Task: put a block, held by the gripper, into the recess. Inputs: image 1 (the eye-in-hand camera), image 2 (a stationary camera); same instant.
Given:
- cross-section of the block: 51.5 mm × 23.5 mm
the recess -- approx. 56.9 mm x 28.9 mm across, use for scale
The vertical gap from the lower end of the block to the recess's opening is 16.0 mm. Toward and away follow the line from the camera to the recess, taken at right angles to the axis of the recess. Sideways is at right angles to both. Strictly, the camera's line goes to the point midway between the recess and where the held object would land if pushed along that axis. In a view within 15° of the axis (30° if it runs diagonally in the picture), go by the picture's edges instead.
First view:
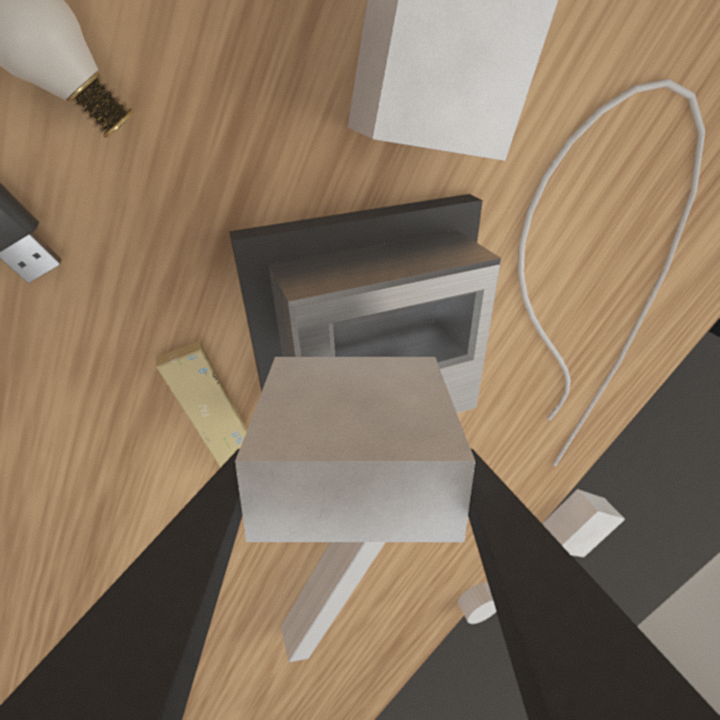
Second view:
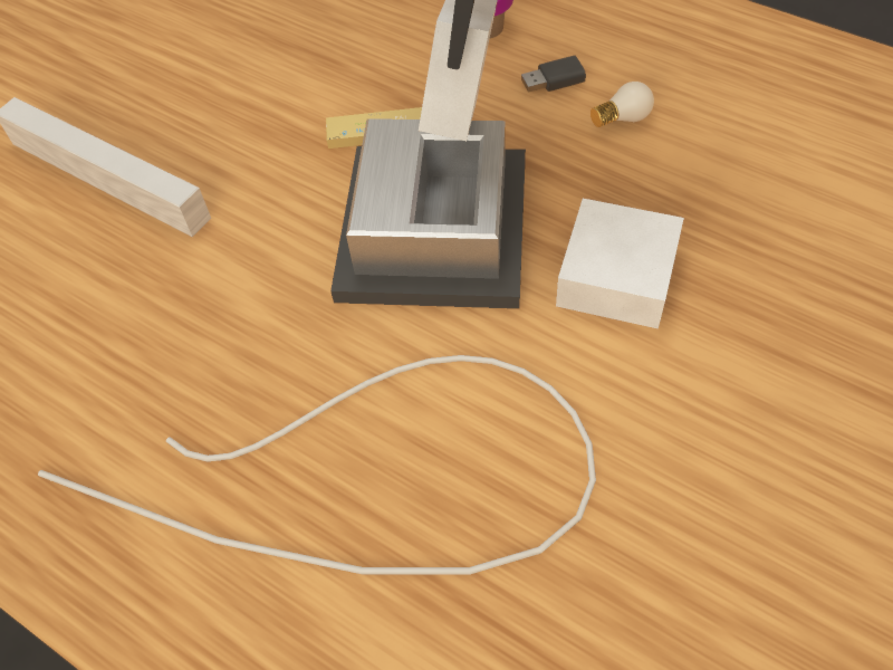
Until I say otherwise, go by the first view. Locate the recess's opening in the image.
[408, 343]
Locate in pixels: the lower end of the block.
[355, 389]
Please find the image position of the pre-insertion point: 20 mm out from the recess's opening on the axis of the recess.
[434, 374]
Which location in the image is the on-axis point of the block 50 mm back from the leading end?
[355, 493]
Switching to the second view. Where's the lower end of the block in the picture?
[448, 115]
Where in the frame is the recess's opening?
[447, 177]
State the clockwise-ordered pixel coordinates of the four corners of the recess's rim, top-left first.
[424, 136], [479, 137], [473, 222], [413, 220]
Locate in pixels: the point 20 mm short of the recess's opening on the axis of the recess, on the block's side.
[445, 148]
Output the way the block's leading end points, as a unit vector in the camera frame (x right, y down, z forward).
[-0.17, 0.79, 0.59]
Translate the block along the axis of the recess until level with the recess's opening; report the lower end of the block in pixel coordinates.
[450, 138]
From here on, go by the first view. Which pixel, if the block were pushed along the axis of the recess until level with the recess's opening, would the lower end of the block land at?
[339, 362]
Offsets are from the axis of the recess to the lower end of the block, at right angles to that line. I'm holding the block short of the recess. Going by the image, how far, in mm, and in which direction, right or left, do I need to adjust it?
24.7 mm, right
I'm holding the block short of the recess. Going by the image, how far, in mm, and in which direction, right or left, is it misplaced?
24.7 mm, left
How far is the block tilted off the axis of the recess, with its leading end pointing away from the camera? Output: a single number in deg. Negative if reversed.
19.8
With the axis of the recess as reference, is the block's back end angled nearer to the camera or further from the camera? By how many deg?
nearer, 19.8 degrees
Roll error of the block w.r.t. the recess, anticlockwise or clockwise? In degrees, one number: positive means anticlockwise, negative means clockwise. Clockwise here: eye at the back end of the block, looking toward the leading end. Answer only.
-4.0
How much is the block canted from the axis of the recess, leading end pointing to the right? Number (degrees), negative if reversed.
12.0
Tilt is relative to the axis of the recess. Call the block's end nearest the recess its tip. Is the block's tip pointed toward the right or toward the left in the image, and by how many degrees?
Toward the right, 12.0°
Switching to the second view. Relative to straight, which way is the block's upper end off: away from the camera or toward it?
Its upper end is off away from the camera.
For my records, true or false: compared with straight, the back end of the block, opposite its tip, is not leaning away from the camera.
False
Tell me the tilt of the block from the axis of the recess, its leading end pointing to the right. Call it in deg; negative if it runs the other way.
-13.7
